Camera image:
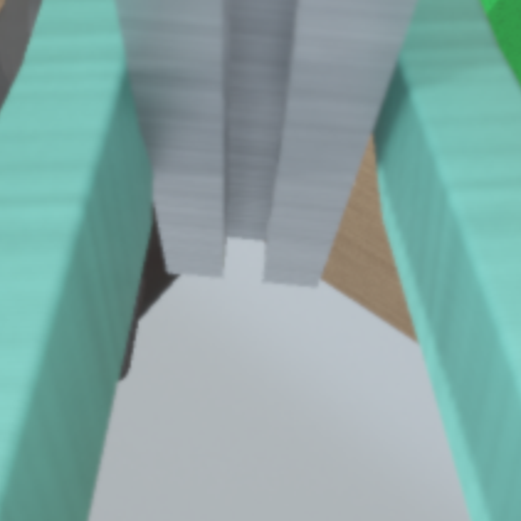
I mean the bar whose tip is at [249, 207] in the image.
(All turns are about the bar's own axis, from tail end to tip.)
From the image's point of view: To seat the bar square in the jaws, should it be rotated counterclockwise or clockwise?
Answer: counterclockwise
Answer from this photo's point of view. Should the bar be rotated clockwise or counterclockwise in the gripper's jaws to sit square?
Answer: counterclockwise
